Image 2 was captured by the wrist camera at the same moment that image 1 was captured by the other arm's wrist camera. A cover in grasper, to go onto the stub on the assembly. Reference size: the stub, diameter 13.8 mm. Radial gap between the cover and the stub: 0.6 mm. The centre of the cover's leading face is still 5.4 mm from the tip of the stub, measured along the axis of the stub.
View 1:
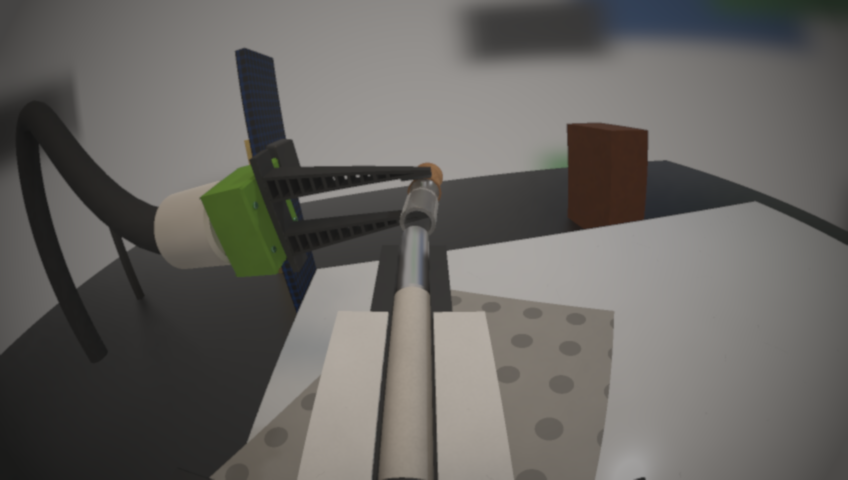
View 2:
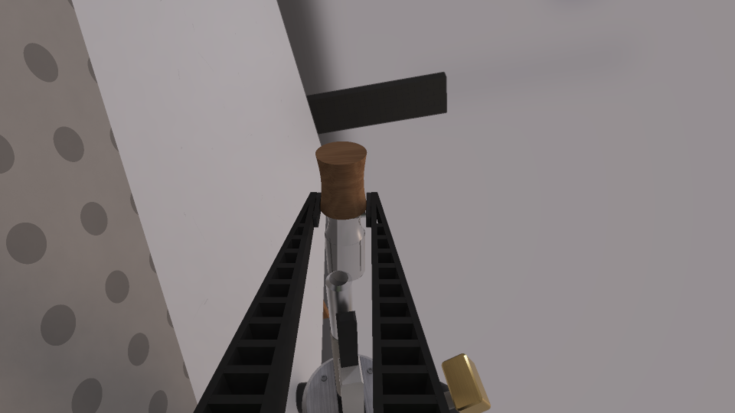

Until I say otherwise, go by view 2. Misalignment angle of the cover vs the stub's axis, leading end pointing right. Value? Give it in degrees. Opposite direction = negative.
0

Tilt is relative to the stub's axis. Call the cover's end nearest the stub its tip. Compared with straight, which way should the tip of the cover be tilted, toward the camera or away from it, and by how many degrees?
Away from the camera, 5°

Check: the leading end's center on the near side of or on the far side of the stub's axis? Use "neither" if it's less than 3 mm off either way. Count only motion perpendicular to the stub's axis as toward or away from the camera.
neither

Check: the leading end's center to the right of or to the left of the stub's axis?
Right

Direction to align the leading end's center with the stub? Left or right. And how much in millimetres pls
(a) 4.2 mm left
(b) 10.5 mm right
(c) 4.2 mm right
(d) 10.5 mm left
a

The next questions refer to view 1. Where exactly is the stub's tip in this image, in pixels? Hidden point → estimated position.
[415, 235]

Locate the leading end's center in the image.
[417, 223]

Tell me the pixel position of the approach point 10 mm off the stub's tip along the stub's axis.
[415, 226]

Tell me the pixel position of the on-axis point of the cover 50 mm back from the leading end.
[426, 185]

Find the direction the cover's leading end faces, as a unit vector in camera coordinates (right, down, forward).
[-0.09, 0.53, -0.84]

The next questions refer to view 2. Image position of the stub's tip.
[338, 278]

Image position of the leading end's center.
[346, 268]

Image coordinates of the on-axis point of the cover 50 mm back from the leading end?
[342, 184]

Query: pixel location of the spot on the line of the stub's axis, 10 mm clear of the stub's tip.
[337, 265]

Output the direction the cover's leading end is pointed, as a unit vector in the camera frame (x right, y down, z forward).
[0.00, 0.82, 0.57]

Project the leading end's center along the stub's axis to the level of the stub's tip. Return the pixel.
[346, 275]

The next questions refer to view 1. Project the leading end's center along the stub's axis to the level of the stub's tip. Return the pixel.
[417, 228]

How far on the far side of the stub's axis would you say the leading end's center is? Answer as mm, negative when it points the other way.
-4.4

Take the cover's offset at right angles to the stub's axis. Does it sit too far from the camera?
No.

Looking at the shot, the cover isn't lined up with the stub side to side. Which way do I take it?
Left

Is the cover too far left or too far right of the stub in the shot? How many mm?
Right, 1.0 mm
